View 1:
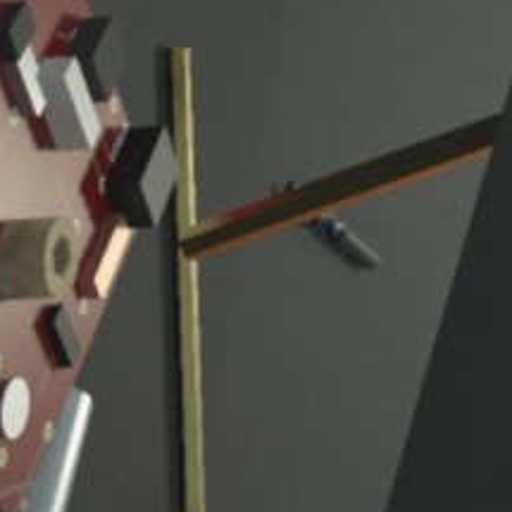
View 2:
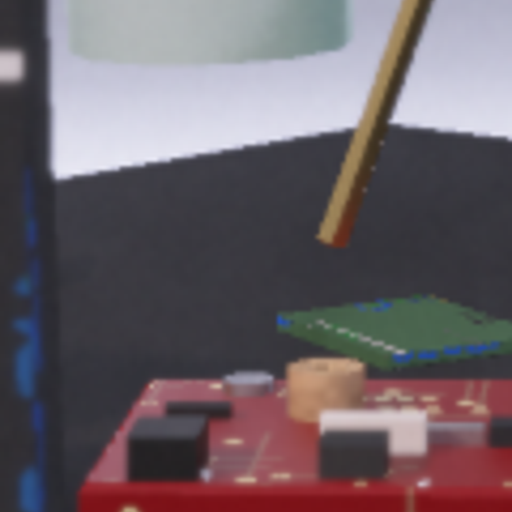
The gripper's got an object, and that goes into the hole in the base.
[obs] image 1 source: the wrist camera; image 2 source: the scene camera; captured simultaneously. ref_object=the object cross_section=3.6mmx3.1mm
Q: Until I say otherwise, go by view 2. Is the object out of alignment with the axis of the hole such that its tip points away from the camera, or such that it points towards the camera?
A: Away

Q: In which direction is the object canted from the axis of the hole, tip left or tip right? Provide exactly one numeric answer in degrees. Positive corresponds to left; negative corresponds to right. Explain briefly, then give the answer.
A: Tip at (331, 243)
20 mm back along its center line: (394, 66)
If it were straight, that would be at (329, 56)
The difference has a component of 64.9 px right
At about 9.65 px/mm, that's 64.9 / 9.65 = 6.7 mm
Its tail end leans asin(6.7 / 20) = 20° that way, so its tip points left
Final answer: 20
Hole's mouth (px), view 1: (62, 256)
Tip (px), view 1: (186, 245)
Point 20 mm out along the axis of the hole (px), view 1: (250, 245)
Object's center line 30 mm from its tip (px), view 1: (439, 153)
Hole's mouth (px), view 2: (326, 366)
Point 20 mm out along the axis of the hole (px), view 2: (324, 183)
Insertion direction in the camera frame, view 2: [0.06, 0.96, 0.27]
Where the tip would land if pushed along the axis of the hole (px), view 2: (333, 366)
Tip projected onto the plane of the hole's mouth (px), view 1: (59, 252)

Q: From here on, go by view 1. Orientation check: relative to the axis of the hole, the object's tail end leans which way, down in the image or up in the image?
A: Up
